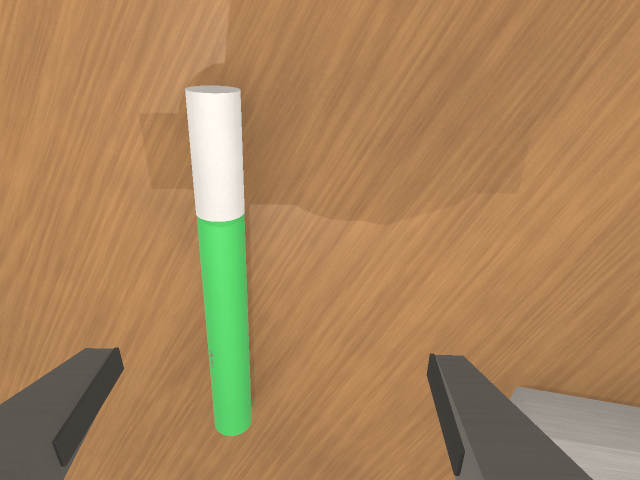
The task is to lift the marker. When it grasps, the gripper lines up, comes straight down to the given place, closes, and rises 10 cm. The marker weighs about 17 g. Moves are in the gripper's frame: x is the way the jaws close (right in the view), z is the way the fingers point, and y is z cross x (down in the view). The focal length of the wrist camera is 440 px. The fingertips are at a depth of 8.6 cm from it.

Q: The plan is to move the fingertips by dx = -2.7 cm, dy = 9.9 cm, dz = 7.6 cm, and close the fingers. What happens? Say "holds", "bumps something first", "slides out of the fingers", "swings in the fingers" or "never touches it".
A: holds

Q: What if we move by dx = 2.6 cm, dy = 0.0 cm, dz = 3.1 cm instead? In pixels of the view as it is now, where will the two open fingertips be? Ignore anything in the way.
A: (271, 277) and (504, 281)

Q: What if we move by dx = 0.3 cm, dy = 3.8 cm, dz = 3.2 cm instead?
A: (201, 381) and (401, 385)

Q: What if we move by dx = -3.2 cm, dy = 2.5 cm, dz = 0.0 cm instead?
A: (1, 441) and (270, 447)
